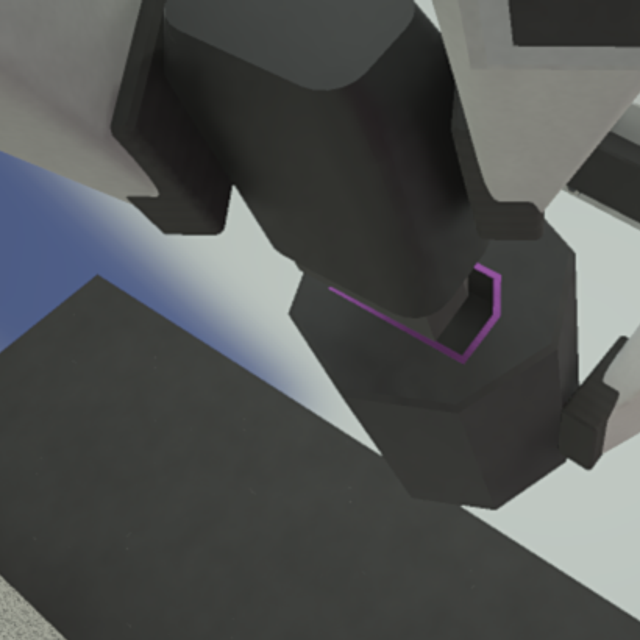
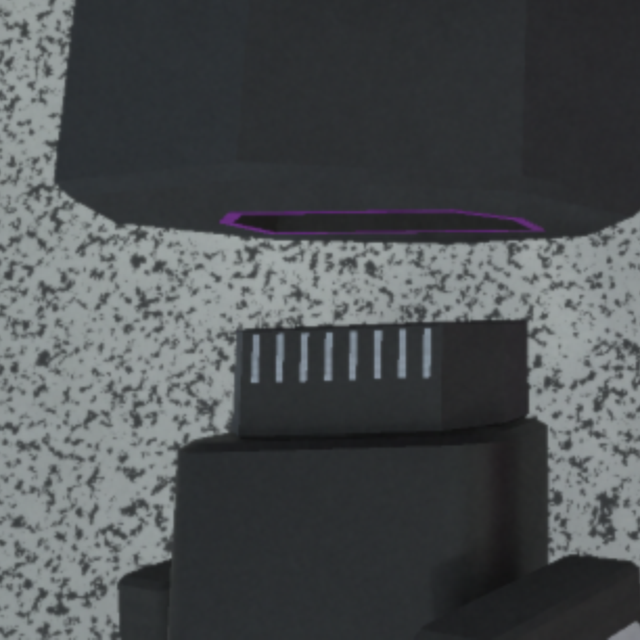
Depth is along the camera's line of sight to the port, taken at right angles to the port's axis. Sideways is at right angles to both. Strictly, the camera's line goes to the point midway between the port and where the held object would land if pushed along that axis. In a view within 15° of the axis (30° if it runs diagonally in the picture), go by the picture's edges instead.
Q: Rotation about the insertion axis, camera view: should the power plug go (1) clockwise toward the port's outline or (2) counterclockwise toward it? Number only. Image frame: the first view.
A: 1
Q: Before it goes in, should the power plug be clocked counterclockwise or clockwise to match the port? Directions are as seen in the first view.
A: clockwise
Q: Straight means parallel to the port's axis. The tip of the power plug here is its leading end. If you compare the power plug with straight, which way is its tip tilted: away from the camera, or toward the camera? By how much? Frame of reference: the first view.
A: Away from the camera, 1.9 degrees
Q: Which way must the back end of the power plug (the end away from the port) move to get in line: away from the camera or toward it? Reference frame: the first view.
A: Away from the camera
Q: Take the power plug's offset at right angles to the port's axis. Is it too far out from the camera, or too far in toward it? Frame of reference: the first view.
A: Too far in toward the camera, 1.2 mm.
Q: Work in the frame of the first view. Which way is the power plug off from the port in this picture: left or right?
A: left
